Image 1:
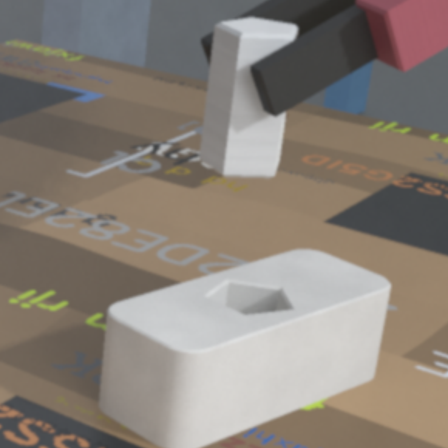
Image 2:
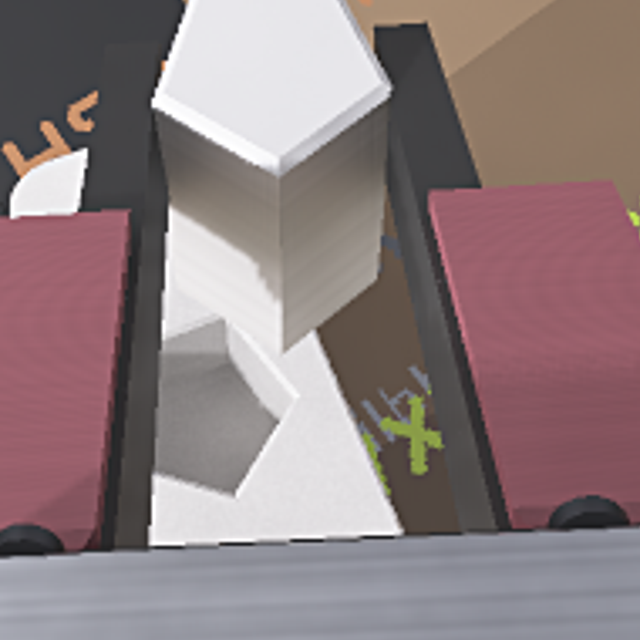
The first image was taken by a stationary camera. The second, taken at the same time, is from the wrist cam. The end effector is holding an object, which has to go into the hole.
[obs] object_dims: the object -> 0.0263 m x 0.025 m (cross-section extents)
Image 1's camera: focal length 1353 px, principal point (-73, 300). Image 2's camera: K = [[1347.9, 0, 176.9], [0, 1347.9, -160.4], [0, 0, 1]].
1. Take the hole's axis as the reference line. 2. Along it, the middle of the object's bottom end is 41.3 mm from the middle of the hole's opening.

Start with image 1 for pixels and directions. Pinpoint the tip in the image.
(241, 167)

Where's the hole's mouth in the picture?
(250, 296)

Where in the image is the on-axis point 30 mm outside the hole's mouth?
(262, 212)

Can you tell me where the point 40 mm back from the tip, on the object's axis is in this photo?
(257, 46)

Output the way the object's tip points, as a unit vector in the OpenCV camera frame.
[-0.03, 0.91, 0.41]

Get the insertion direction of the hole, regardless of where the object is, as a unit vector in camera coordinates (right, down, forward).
[-0.03, 0.91, 0.41]

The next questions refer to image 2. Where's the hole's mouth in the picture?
(201, 401)

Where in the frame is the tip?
(274, 257)

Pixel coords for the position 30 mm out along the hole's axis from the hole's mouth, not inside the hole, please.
(190, 316)

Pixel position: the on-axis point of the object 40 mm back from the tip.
(271, 91)

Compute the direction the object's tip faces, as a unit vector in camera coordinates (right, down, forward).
[0.06, 0.69, 0.72]

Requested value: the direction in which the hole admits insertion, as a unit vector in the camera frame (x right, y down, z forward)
[0.06, 0.69, 0.72]

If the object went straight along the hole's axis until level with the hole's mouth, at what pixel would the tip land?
(277, 381)

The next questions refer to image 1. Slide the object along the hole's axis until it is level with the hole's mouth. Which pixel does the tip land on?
(226, 283)

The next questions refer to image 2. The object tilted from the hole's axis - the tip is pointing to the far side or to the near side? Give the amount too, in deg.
0 degrees

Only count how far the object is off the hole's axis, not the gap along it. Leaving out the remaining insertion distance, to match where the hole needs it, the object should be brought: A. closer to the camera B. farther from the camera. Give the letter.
A

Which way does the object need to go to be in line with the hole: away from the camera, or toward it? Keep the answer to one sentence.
It needs to go toward the camera.

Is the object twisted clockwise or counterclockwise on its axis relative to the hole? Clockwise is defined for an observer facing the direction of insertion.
clockwise

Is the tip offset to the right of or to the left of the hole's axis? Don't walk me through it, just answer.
right

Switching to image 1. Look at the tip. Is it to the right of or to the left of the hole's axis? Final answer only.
left

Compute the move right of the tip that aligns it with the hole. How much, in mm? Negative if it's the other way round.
8.4
